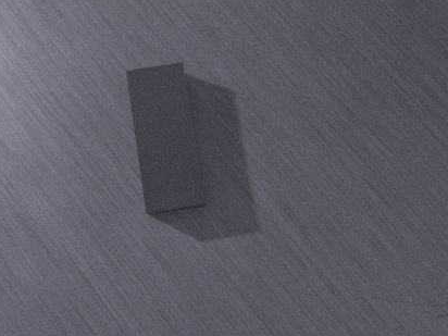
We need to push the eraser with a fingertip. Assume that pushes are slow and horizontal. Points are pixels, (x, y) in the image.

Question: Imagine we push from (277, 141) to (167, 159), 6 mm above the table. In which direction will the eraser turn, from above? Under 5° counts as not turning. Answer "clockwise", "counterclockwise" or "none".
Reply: clockwise

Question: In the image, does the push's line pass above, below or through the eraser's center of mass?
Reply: Below it

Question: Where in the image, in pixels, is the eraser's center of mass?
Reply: (165, 138)
